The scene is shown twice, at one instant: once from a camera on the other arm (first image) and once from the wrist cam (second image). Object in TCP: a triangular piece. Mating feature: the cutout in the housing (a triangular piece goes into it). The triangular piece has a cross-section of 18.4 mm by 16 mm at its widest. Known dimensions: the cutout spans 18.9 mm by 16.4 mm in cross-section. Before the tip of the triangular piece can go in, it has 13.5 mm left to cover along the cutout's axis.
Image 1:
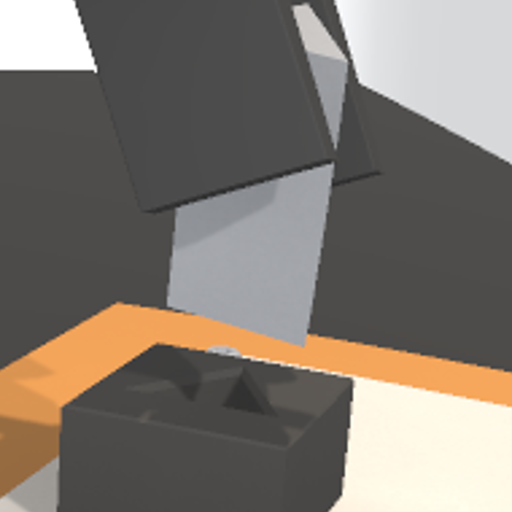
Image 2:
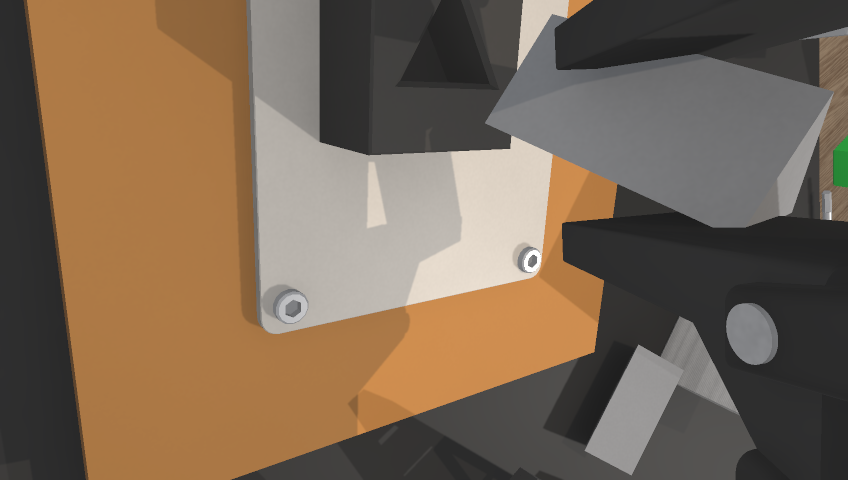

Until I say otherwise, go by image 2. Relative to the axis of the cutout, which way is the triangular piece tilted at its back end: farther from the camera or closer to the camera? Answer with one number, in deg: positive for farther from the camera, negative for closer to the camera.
8

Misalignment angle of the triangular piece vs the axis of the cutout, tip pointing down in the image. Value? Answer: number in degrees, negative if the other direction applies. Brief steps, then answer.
Tip at (532, 86)
30 mm back along its center line: (720, 157)
If it were straight, that would be at (722, 98)
The difference has a component of 62.9 px down in the image
At about 8.68 px/mm, that's 62.9 / 8.68 = 7.2 mm
Its back end leans asin(7.2 / 30) = 14° that way, so its tip points up in the image
Answer: -14

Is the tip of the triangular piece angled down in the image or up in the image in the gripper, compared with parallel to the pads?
up

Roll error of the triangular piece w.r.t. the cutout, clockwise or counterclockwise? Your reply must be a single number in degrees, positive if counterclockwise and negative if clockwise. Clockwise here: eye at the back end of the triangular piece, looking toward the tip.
1

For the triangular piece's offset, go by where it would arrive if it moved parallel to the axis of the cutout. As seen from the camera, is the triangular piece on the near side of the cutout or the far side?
far

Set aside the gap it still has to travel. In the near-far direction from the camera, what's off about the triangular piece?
It's too far from the camera.

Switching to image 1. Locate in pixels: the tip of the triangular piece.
(248, 307)

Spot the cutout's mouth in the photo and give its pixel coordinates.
(215, 389)

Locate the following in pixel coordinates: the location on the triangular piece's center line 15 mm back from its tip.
(262, 203)

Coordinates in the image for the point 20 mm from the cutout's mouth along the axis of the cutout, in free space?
(223, 244)

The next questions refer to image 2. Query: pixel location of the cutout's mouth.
(452, 48)

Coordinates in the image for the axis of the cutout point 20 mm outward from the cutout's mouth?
(542, 47)

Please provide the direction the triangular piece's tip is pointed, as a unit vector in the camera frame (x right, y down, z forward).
[-0.66, -0.45, 0.60]

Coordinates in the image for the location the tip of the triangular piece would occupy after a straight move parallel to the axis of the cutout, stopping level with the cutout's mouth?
(475, 83)

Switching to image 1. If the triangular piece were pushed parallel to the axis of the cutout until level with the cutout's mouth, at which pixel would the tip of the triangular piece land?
(241, 407)

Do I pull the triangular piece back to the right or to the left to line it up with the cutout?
left
